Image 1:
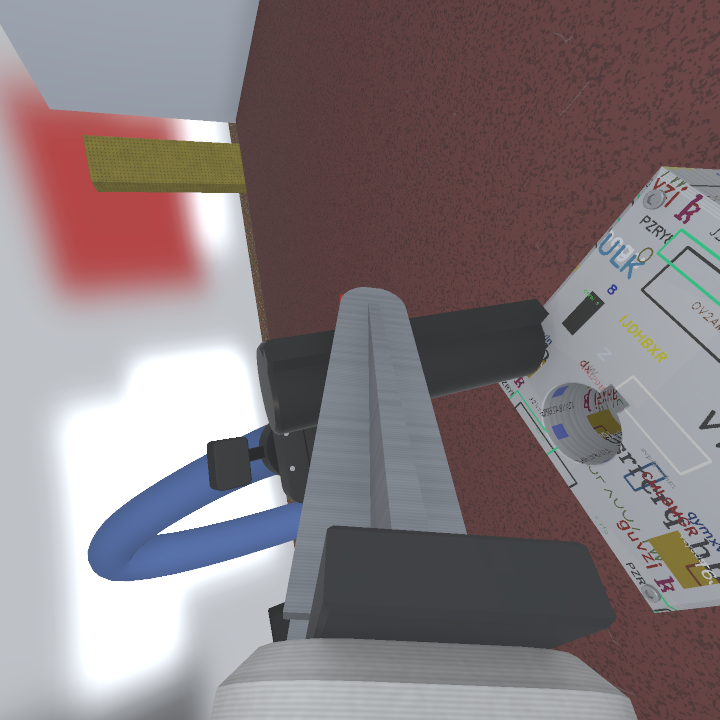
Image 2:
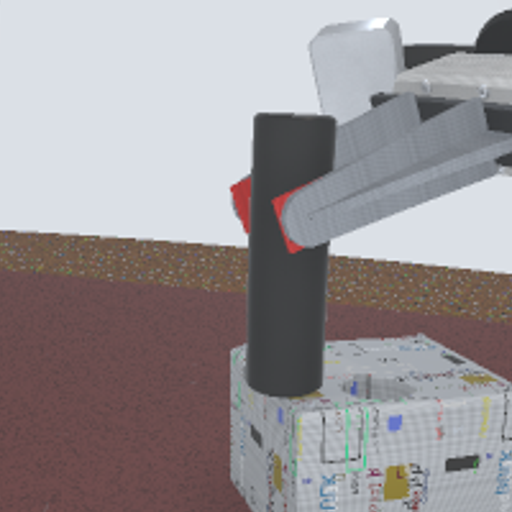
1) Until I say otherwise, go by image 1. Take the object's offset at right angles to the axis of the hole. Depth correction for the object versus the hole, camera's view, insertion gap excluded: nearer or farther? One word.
nearer
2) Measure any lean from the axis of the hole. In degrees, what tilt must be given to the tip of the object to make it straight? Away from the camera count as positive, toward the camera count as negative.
+3°
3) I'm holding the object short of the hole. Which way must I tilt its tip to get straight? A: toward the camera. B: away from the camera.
B
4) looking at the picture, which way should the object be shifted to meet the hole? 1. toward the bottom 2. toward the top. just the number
1
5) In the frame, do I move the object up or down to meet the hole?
down
